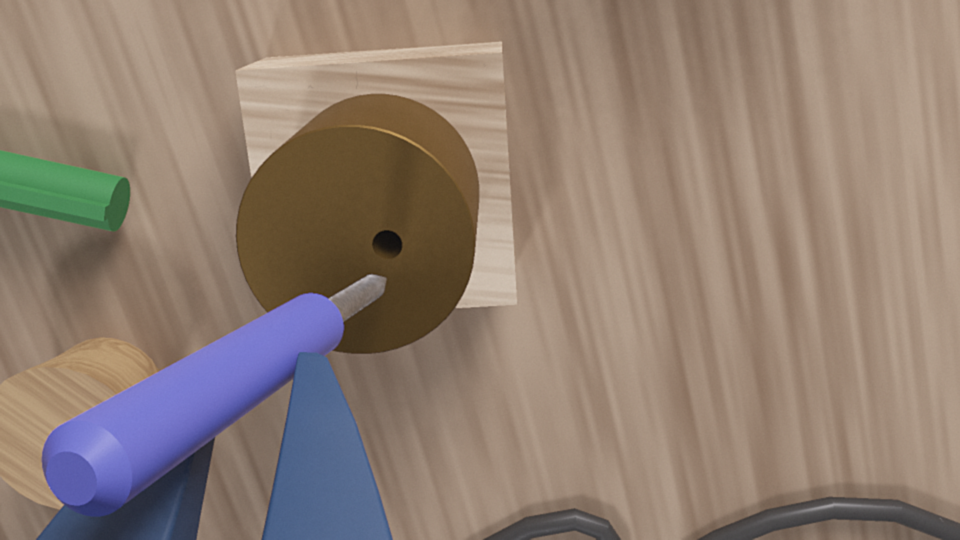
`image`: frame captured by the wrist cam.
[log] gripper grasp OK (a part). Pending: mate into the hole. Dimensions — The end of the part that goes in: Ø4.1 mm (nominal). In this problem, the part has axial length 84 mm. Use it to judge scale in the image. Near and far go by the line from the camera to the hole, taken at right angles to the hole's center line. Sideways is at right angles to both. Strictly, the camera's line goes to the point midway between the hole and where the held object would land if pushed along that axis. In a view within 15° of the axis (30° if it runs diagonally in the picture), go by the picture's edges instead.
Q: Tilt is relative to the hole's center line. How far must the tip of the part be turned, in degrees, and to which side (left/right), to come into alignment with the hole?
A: 13 degrees, left
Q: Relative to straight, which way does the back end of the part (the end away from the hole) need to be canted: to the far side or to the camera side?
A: Far side
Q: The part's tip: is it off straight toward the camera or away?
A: Away, by 3°.
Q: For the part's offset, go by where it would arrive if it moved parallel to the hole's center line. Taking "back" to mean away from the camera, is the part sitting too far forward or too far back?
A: too far back
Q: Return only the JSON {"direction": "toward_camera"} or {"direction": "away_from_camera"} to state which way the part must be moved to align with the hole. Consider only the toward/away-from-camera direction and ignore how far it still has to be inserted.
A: {"direction": "toward_camera"}
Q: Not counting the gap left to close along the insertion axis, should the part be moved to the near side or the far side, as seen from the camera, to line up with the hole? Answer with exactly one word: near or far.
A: near
